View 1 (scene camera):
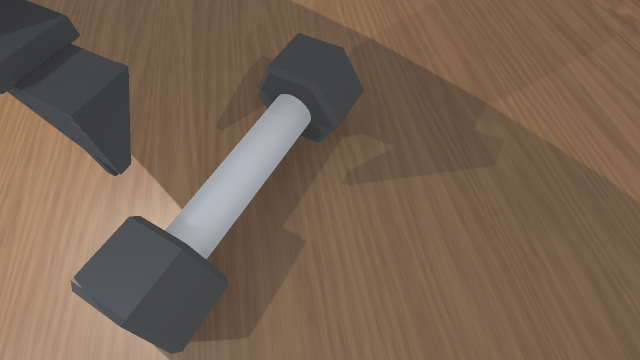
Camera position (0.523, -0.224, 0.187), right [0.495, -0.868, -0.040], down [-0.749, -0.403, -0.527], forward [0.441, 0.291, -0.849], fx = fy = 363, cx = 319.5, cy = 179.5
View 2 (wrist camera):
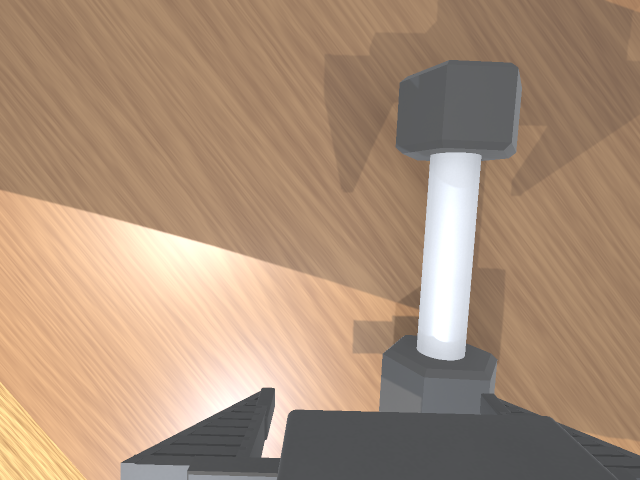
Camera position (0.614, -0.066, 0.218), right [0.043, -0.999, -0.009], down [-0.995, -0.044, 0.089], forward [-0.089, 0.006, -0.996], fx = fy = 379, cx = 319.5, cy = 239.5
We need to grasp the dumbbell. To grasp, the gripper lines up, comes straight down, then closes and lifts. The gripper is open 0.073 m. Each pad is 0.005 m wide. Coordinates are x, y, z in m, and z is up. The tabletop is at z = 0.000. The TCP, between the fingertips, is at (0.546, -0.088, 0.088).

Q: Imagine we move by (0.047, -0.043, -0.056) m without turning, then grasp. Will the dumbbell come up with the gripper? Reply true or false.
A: false

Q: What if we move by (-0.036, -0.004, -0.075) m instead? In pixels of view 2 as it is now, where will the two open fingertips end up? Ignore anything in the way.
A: (296, 391) and (426, 394)

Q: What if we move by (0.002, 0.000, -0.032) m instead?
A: (284, 356) and (449, 360)

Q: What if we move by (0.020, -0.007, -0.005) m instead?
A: (298, 337) and (498, 342)
